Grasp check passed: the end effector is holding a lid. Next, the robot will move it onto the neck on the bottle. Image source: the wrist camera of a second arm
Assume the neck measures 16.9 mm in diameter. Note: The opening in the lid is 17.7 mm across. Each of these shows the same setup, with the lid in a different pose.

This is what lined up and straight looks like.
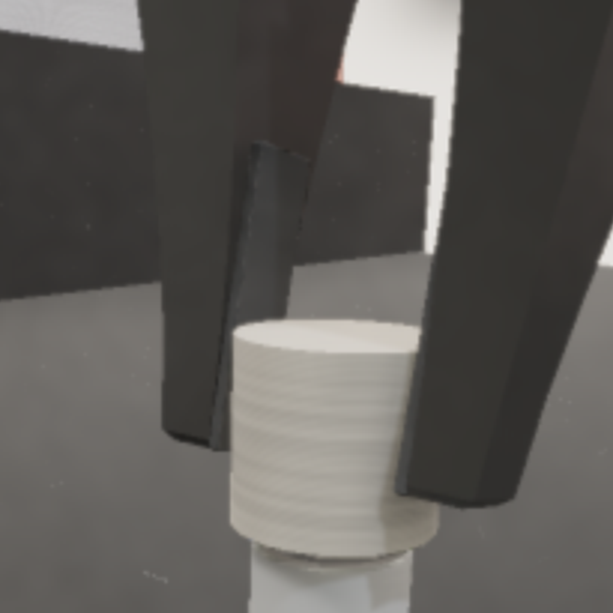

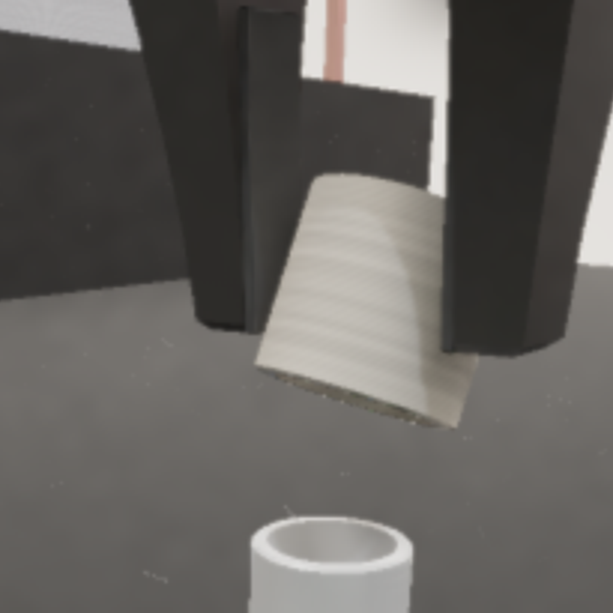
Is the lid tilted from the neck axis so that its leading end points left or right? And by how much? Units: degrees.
15° left
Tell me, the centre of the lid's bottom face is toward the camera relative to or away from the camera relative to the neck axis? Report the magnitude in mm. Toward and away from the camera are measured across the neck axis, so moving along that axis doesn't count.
2.0 mm away
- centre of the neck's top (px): (332, 540)
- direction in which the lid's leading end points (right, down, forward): [-0.30, 0.95, 0.05]
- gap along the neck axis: 14.8 mm

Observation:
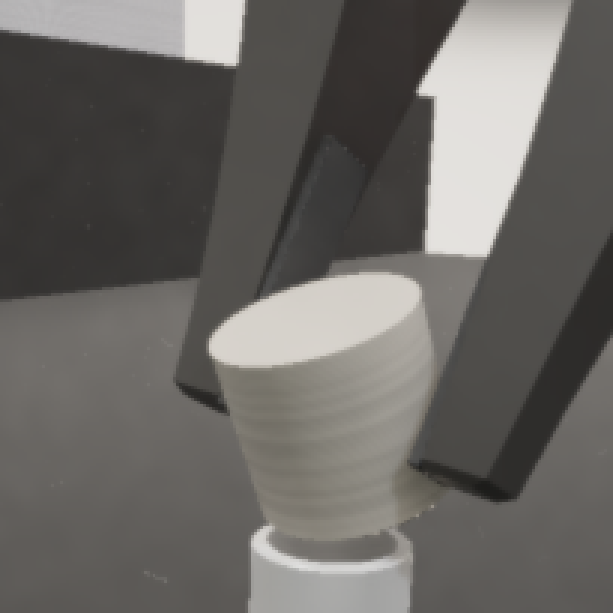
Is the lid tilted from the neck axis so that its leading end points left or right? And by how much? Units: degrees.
16° right
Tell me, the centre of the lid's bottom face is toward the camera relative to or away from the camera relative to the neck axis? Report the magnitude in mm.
4.4 mm away
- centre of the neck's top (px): (332, 540)
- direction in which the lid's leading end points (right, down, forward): [0.27, 0.85, 0.46]
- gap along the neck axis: 4.9 mm

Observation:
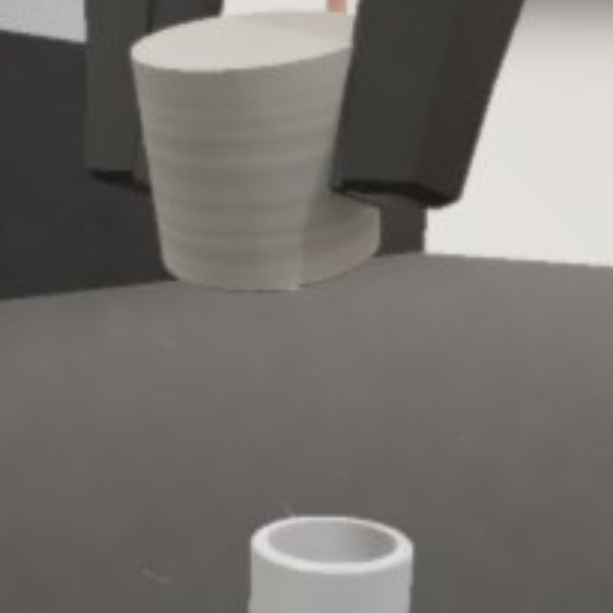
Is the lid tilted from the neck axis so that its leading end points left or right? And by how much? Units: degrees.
6° right
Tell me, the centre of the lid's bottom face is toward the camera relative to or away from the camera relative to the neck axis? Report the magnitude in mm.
2.0 mm away
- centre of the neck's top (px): (332, 540)
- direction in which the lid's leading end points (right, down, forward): [0.10, 0.82, 0.56]
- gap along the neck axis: 29.9 mm

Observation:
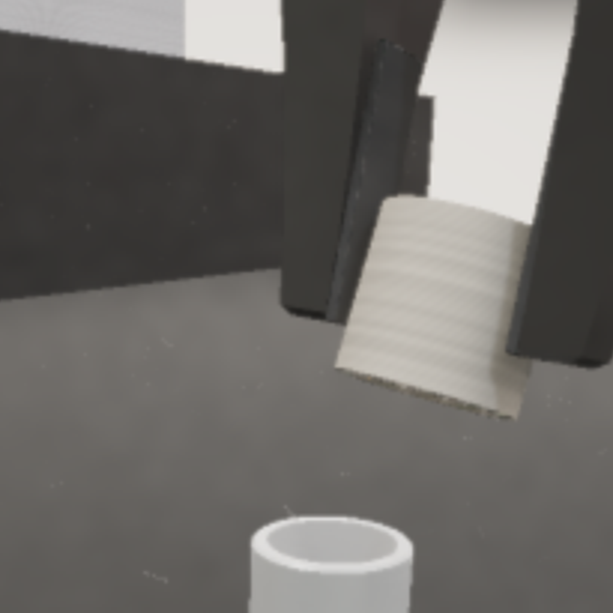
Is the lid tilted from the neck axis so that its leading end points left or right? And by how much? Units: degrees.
13° left
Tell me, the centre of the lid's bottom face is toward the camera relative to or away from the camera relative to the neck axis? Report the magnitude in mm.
16.3 mm away
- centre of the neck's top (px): (332, 540)
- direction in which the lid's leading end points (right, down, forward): [-0.28, 0.96, 0.08]
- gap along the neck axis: 12.7 mm

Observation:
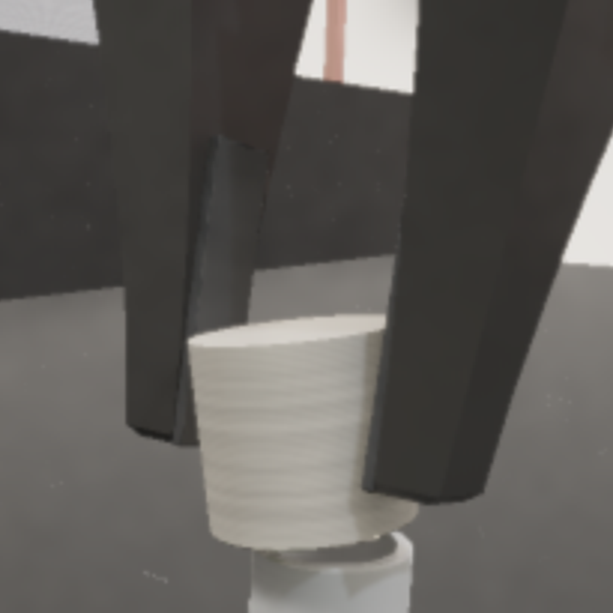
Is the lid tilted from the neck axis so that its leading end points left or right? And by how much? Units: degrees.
8° right
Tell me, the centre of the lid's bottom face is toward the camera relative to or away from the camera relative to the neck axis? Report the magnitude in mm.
0.5 mm toward
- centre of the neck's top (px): (332, 540)
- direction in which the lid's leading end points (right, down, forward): [0.10, 0.96, 0.24]
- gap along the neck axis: 2.4 mm

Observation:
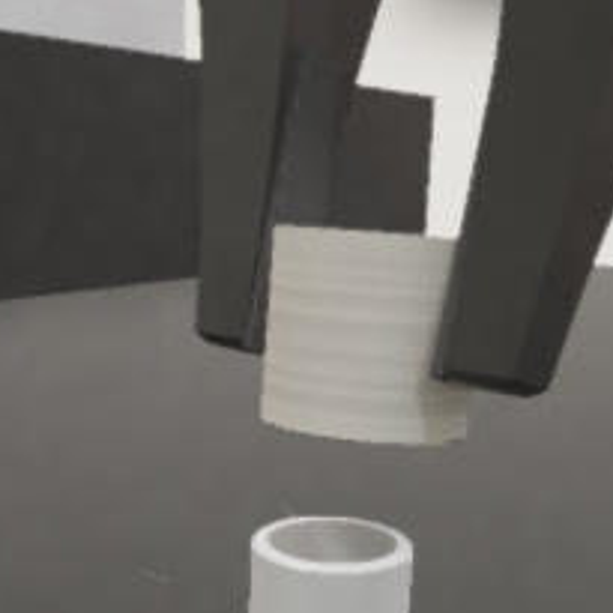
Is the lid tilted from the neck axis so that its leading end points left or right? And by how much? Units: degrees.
2° left
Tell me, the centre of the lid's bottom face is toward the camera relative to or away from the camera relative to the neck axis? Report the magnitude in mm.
4.0 mm away
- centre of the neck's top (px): (332, 540)
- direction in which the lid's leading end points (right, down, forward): [-0.07, 0.97, 0.22]
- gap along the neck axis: 11.7 mm

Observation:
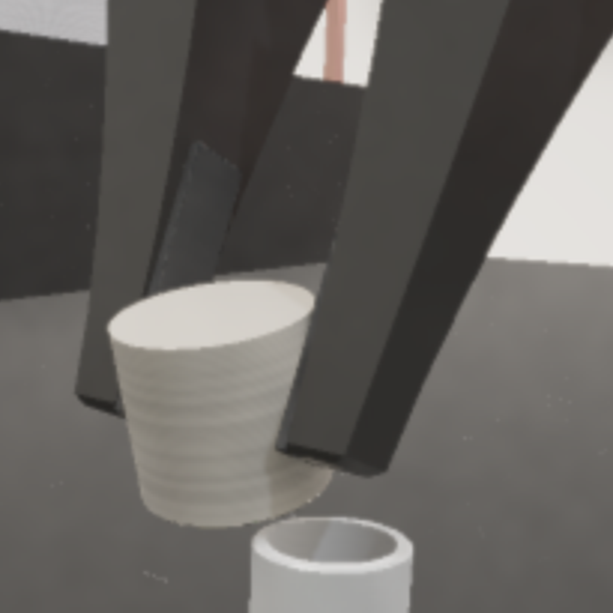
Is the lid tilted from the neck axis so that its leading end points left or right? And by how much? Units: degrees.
8° right
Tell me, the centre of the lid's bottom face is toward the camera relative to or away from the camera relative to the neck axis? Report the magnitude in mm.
8.8 mm away
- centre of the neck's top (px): (332, 540)
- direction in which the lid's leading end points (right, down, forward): [0.12, 0.89, 0.45]
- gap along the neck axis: 3.6 mm
